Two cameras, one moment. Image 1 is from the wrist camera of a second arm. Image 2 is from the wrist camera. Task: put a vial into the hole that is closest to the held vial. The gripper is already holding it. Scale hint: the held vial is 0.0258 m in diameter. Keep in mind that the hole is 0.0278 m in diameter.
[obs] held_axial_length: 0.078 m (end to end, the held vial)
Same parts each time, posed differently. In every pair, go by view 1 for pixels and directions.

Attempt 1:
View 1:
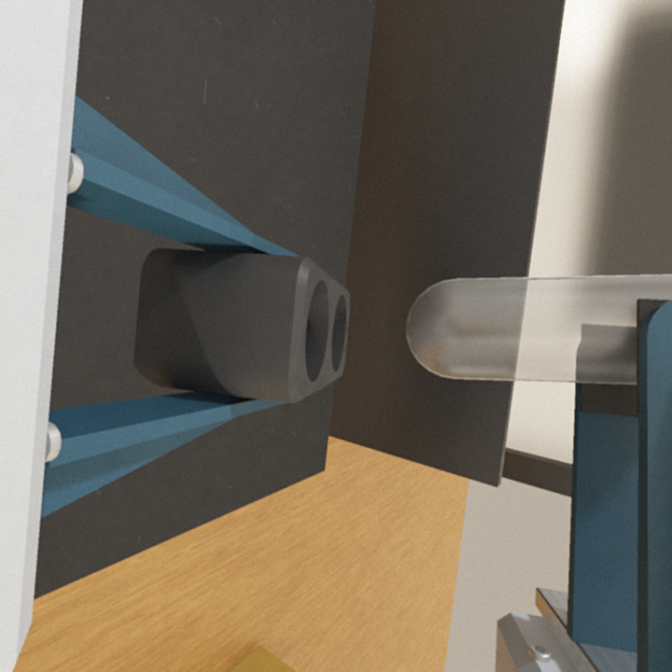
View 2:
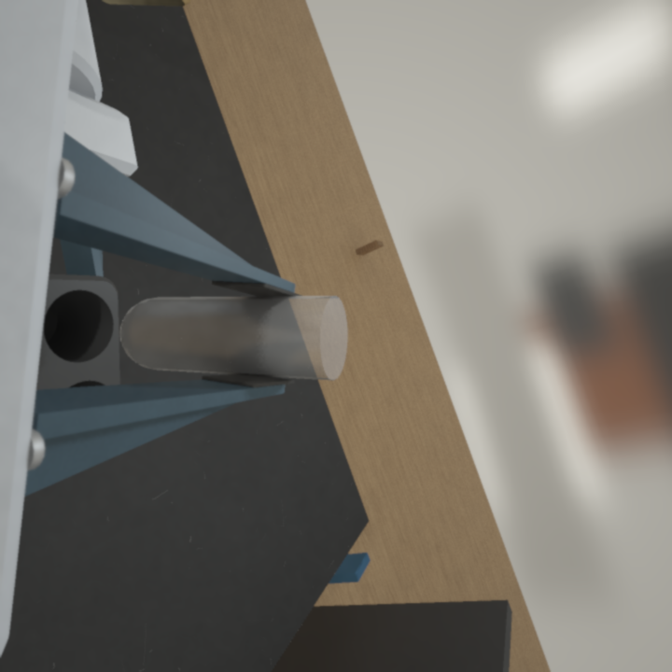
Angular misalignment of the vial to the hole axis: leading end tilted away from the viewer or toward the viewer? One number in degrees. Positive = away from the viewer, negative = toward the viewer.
+3
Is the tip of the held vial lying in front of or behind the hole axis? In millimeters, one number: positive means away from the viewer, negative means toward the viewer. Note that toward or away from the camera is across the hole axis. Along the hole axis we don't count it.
+1
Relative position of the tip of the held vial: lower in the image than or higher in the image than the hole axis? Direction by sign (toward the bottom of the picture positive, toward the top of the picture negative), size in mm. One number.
-3
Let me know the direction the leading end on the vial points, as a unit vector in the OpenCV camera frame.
[-0.97, -0.01, 0.22]
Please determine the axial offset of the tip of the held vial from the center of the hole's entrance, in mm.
24

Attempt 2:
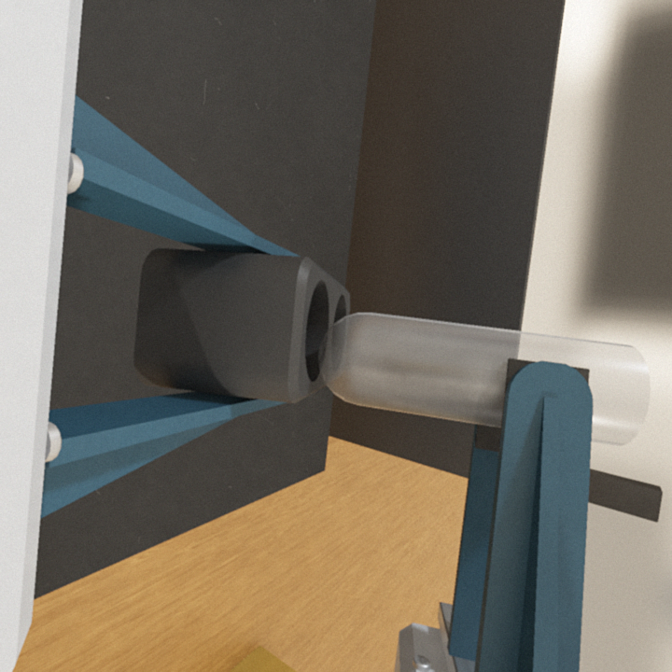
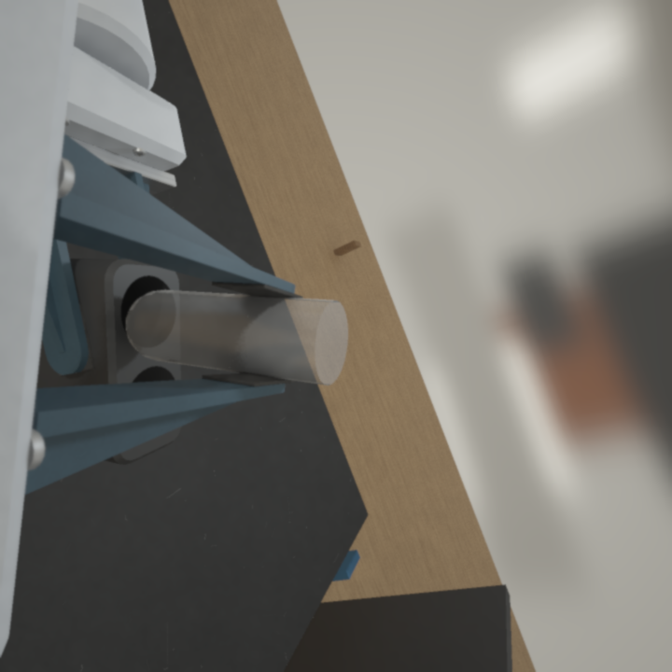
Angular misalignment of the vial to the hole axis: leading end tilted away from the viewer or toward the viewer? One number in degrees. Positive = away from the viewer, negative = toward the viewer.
-1
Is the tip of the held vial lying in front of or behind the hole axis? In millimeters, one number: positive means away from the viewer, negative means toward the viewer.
+4
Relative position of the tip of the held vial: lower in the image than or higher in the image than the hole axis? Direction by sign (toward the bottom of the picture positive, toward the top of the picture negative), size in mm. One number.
+6
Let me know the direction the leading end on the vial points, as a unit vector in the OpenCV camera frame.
[-0.98, -0.13, 0.15]
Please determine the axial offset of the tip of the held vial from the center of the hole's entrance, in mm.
0

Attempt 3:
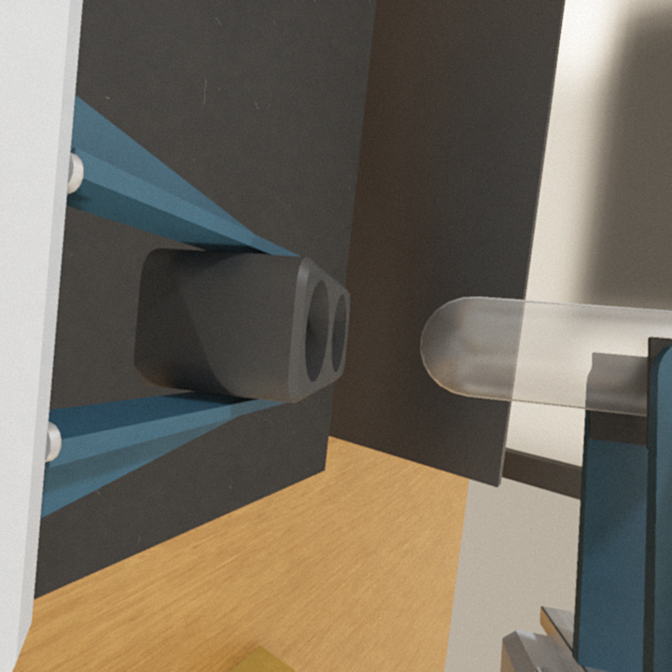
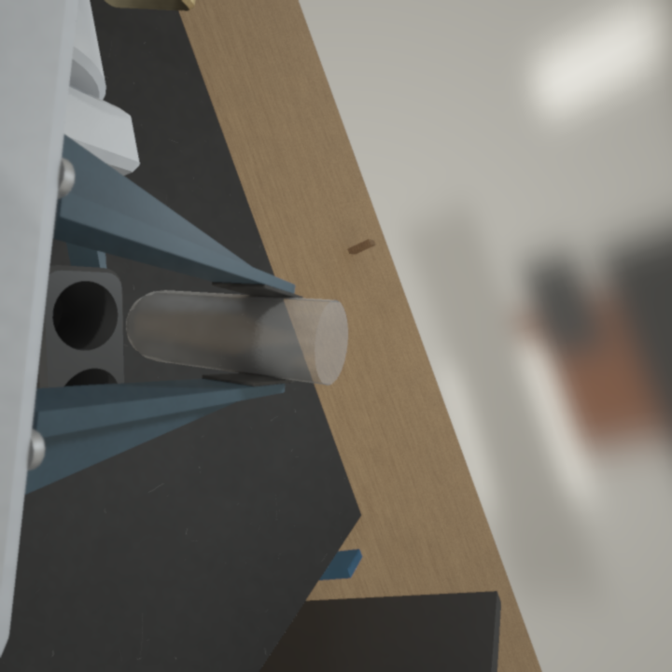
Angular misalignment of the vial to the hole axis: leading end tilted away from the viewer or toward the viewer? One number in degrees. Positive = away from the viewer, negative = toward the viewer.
0
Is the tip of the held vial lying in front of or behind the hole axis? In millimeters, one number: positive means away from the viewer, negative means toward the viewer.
+1
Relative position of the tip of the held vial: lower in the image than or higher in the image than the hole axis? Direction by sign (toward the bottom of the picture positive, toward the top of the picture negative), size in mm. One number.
0
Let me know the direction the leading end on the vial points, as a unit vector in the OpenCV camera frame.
[-0.98, -0.09, 0.17]
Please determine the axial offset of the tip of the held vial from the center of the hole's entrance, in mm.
28
